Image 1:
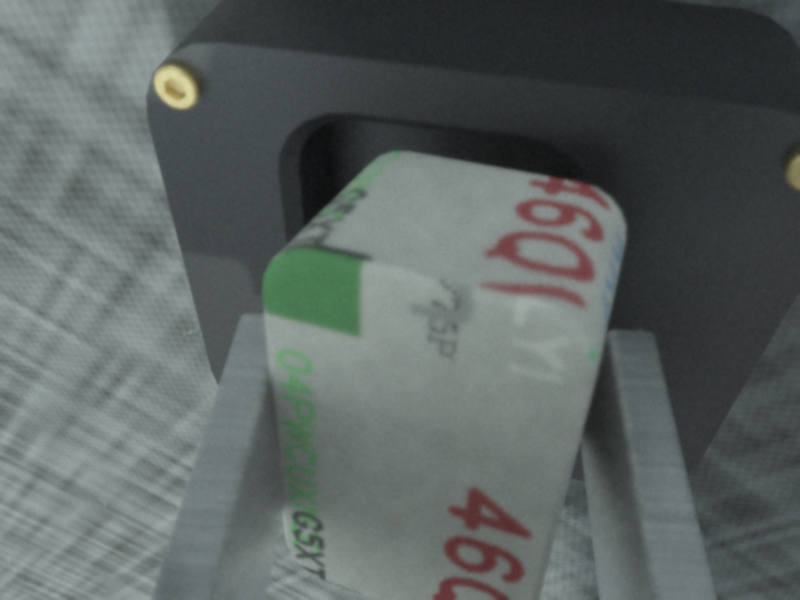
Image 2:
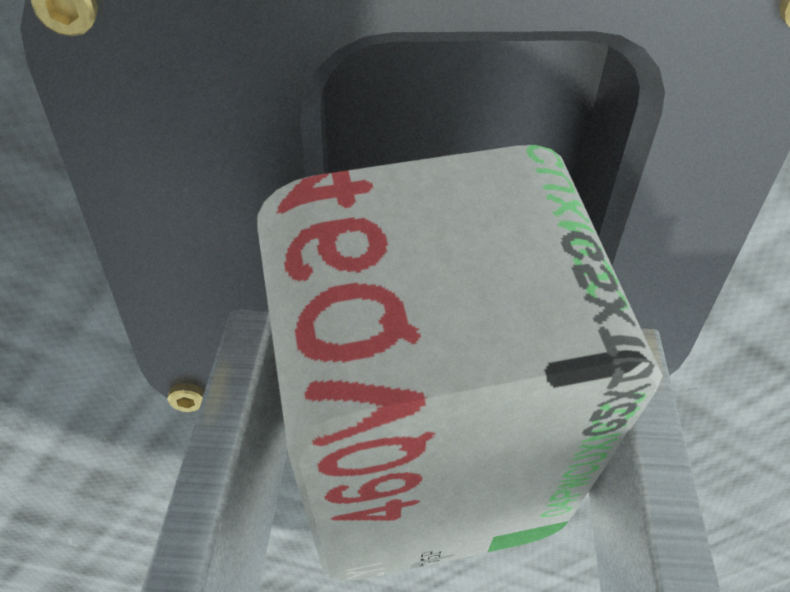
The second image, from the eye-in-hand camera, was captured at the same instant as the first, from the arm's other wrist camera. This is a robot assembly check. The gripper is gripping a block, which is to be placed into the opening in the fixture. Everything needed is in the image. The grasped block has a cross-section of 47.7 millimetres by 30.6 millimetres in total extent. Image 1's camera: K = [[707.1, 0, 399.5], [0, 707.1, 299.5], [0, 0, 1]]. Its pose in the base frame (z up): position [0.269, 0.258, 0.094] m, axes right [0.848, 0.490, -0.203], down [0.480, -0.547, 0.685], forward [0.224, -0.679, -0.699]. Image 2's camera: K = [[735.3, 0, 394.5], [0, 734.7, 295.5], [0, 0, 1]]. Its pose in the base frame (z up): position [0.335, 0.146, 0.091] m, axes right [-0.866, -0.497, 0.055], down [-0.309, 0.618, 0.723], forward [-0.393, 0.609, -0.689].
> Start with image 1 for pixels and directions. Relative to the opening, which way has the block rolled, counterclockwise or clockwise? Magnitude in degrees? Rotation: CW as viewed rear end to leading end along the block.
Counterclockwise, 2 deg
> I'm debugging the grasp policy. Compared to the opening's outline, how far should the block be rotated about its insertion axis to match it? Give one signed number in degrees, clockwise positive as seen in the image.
2°
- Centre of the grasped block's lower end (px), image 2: (409, 299)
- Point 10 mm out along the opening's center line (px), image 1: (409, 354)
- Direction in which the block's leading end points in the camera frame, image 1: [0.35, -0.53, 0.78]
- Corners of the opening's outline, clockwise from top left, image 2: (315, 52), (663, 49), (565, 369), (335, 376)
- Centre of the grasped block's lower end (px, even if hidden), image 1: (472, 337)
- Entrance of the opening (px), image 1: (423, 301)
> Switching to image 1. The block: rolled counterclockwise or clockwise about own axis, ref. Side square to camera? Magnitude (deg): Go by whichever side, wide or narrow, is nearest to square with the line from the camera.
Counterclockwise, 14 deg
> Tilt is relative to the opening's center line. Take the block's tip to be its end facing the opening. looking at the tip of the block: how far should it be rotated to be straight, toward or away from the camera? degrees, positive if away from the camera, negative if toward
-9°
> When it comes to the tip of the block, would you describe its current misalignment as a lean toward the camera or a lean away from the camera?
Away
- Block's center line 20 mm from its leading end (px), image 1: (422, 444)
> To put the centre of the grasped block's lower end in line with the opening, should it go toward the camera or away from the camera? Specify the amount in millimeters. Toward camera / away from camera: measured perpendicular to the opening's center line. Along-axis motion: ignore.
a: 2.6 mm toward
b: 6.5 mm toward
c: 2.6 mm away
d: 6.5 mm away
c
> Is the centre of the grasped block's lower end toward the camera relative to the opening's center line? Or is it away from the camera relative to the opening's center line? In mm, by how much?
Toward, 2.6 mm
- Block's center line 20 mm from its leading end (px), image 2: (451, 457)
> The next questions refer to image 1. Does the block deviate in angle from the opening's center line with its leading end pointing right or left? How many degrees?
Right, 10 deg
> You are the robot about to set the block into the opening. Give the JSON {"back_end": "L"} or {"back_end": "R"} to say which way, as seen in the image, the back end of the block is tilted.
{"back_end": "L"}
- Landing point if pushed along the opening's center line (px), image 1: (479, 299)
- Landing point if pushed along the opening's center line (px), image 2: (405, 258)
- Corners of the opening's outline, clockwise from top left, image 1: (288, 120), (588, 160), (521, 431), (315, 394)
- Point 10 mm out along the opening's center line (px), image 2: (478, 304)
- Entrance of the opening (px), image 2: (467, 245)
